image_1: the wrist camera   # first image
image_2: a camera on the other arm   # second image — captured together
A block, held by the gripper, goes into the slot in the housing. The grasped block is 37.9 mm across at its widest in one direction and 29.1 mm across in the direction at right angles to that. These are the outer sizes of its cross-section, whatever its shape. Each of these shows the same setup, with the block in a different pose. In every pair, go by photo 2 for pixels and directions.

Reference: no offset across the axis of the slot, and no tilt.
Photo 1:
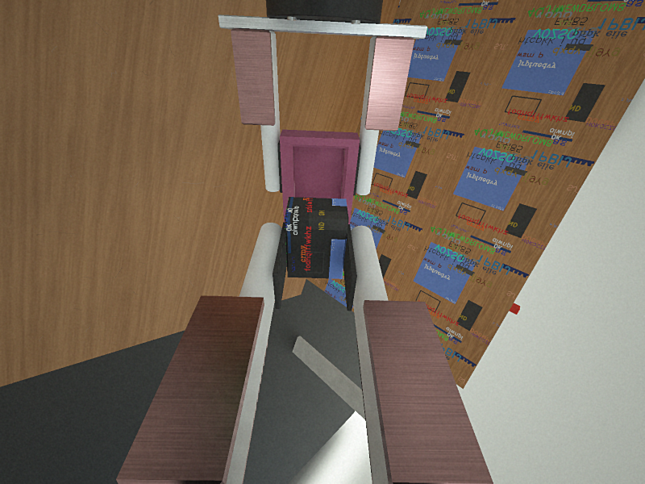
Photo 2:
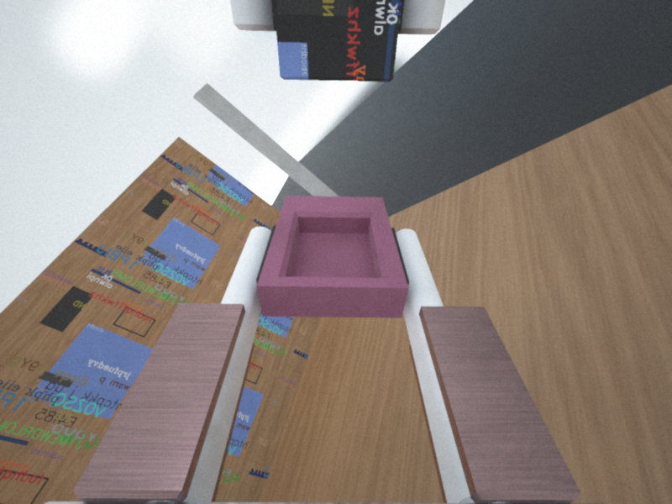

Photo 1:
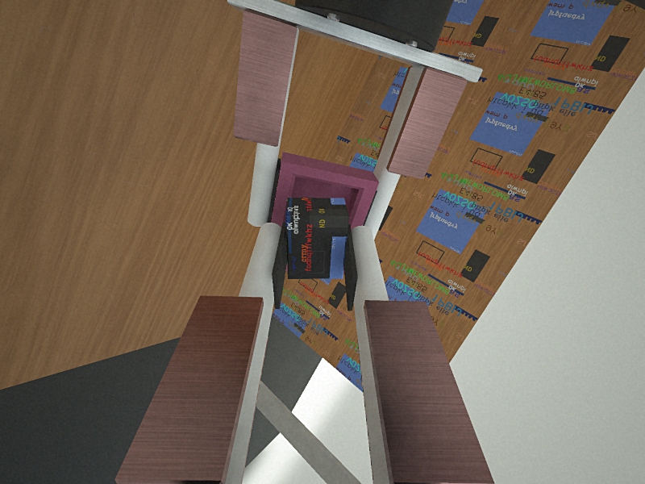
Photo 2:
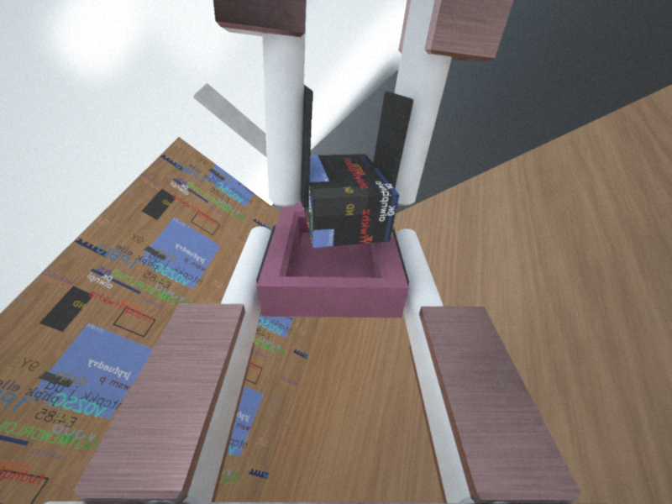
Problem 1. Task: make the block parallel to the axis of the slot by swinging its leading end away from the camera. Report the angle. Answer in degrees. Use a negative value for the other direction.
-1
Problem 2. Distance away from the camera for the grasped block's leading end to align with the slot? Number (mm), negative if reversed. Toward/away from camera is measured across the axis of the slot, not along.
-0.1
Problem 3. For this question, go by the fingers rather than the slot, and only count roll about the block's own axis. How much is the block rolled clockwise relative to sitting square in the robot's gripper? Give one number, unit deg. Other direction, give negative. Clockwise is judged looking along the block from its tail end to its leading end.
0
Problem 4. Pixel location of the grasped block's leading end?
(341, 218)
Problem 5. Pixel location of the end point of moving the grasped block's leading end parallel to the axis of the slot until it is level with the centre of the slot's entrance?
(340, 239)
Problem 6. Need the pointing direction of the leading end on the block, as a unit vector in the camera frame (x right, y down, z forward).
[-0.05, 0.80, 0.59]

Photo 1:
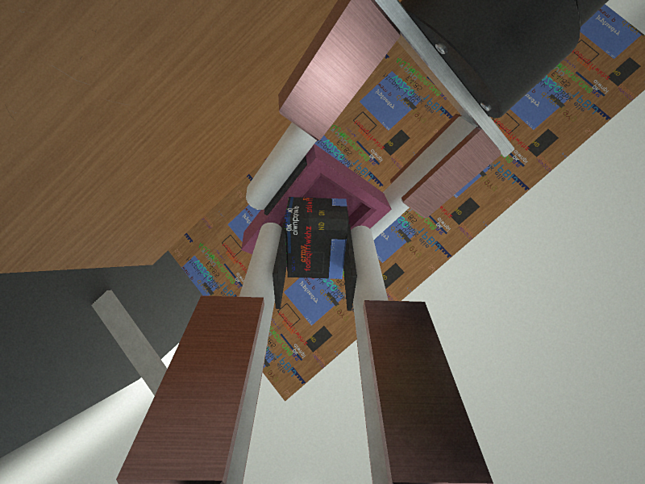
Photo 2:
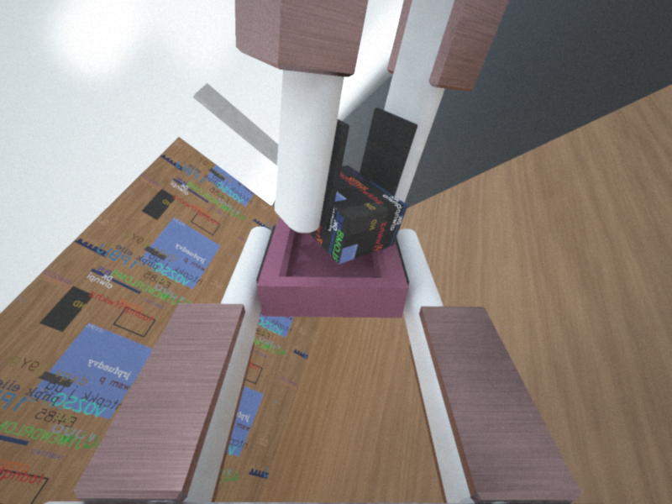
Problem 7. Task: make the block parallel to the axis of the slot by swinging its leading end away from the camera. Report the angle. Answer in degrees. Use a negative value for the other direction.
-1
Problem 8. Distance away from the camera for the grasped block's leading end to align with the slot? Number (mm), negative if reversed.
-1.9
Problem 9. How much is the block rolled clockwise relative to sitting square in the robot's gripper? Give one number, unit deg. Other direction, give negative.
0
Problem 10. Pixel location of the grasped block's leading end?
(339, 230)
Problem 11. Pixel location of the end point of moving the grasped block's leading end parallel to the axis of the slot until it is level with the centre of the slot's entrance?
(339, 237)
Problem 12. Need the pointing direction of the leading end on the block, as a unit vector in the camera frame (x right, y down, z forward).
[-0.18, 0.79, 0.58]

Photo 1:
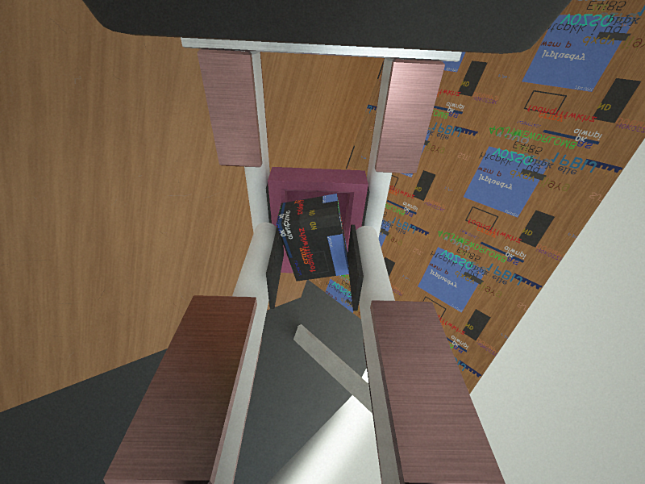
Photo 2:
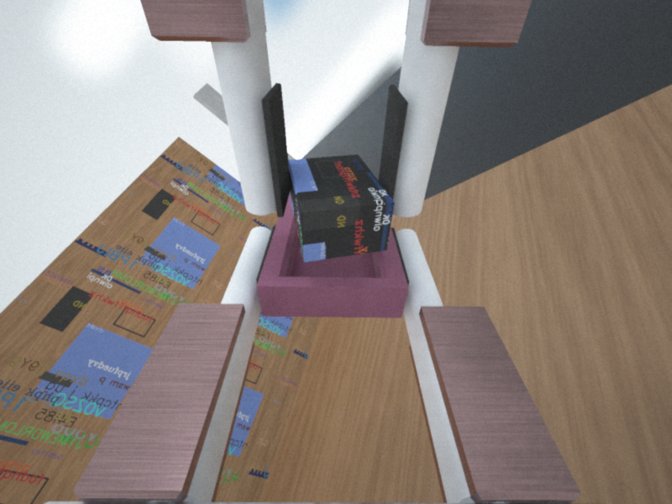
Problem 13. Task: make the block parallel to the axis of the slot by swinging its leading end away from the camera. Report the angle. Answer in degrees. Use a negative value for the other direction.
-3
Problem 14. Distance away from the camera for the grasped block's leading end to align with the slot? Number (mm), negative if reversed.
8.1
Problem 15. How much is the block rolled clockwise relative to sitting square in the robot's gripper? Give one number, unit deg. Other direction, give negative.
-13
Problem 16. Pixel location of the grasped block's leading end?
(334, 226)
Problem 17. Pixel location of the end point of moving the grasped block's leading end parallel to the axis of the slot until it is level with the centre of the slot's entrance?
(333, 250)
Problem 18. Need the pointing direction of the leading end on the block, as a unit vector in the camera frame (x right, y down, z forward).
[-0.02, 0.78, 0.63]

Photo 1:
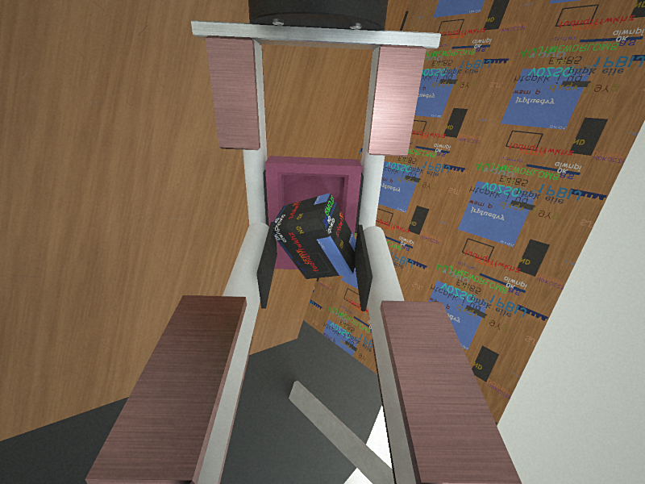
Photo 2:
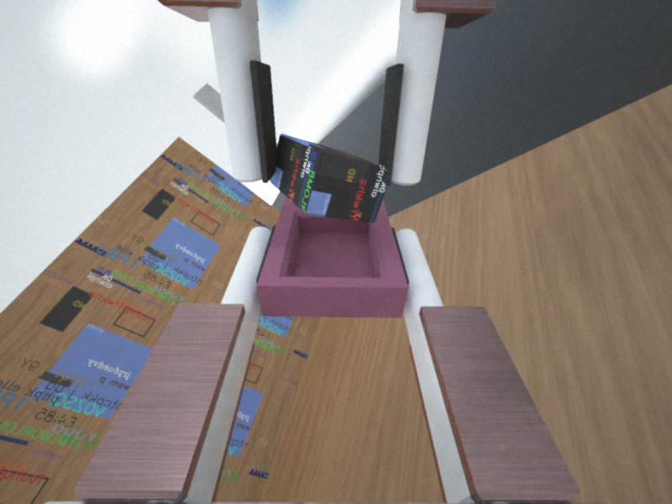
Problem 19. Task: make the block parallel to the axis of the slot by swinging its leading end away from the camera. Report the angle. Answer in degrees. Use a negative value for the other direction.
15
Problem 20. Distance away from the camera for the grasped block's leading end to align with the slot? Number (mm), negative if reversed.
0.8
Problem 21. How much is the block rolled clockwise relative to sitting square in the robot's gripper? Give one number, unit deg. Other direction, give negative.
-30
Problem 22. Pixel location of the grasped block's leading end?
(318, 202)
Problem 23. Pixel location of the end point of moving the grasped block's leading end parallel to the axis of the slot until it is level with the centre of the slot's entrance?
(319, 240)
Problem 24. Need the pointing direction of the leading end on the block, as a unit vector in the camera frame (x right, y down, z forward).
[-0.28, 0.90, 0.32]
